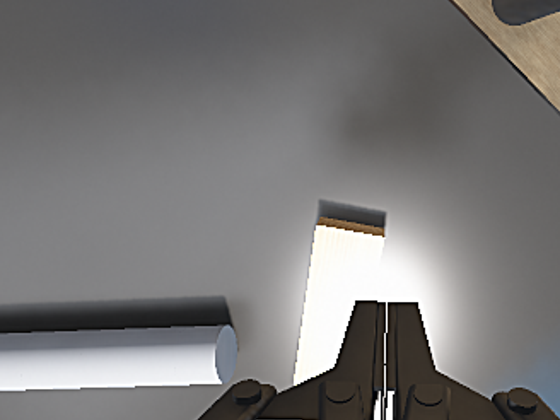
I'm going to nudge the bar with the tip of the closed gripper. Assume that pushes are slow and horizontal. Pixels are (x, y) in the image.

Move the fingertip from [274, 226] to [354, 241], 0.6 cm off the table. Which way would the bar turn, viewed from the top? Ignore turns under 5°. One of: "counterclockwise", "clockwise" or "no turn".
clockwise
